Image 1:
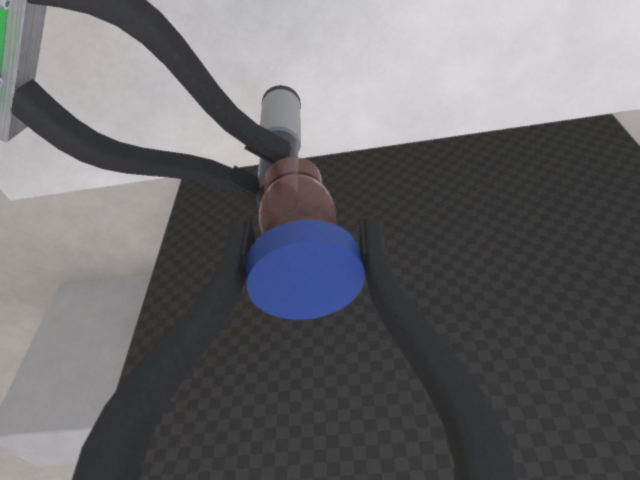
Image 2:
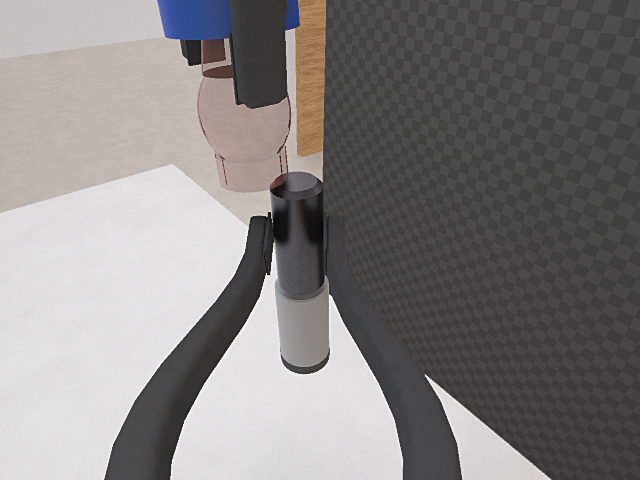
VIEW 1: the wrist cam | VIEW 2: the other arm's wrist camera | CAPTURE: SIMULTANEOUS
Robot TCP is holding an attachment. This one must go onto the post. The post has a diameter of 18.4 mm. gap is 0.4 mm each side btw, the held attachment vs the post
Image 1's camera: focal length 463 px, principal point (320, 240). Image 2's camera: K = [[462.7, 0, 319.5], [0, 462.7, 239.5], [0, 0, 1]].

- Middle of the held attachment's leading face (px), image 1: (292, 180)
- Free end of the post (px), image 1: (277, 201)
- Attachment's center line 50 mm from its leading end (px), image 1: (304, 270)
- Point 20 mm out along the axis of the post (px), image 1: (275, 234)
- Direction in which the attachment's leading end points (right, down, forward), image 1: [-0.12, -0.69, 0.71]
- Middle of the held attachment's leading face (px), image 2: (254, 178)
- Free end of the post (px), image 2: (296, 181)
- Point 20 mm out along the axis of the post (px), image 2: (293, 124)
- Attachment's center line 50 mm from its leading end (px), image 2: (231, 14)
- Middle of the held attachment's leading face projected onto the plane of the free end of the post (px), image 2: (254, 181)
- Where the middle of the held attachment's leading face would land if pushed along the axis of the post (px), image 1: (292, 178)

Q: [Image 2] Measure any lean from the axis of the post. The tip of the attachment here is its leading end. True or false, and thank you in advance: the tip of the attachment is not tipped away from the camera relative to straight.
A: True

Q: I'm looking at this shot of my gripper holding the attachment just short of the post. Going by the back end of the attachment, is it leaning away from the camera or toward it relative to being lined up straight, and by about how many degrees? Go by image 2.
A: Away from the camera, 4°

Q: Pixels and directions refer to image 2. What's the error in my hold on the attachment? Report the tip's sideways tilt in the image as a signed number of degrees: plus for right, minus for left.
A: 2°

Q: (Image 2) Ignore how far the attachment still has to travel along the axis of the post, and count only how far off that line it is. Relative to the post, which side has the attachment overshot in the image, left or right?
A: Left

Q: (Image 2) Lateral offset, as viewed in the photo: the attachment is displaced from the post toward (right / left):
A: Left

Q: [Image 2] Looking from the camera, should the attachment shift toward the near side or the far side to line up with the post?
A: Near side

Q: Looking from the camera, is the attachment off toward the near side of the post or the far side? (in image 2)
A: Far side

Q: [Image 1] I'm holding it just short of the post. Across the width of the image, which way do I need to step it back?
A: To the left.

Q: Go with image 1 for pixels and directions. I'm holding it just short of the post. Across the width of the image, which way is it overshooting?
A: To the right.
